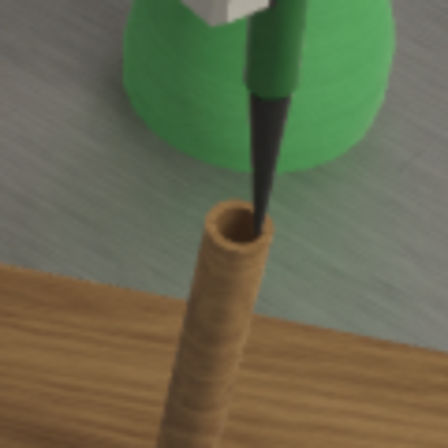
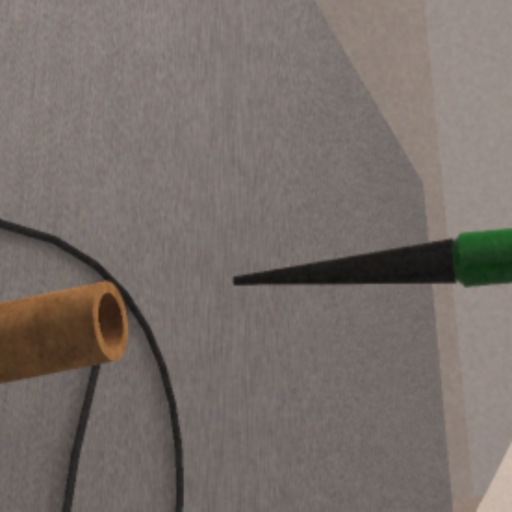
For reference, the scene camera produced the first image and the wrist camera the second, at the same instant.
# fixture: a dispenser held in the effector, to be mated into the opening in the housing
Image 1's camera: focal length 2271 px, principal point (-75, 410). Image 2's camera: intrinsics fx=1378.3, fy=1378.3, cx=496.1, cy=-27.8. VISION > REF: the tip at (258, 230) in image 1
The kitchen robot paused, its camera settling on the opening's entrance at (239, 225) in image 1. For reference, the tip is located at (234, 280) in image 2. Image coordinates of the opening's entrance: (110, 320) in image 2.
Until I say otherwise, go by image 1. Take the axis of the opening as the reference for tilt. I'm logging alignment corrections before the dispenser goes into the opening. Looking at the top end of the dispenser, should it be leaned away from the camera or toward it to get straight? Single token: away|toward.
away
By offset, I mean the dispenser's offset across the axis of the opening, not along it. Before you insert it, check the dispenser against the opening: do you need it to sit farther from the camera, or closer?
Farther
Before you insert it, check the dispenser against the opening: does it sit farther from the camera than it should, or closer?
Closer
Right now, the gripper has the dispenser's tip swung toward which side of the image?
Right
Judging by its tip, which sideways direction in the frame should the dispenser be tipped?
Left
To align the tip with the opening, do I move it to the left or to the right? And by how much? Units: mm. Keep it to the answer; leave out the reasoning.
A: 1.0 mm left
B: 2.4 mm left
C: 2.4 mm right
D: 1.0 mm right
B
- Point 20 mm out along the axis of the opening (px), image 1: (265, 117)
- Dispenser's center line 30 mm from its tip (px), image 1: (272, 64)
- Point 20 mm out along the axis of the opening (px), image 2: (278, 287)
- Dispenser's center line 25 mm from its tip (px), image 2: (439, 262)
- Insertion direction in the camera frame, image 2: [-0.97, 0.22, 0.11]
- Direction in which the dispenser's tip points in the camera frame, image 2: [-0.99, 0.10, 0.06]
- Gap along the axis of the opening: 11.3 mm
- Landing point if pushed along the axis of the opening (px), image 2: (145, 298)
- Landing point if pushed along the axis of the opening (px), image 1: (243, 289)
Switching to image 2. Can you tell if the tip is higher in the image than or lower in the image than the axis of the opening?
Higher
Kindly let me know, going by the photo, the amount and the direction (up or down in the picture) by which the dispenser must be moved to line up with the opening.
Down, 1.7 mm
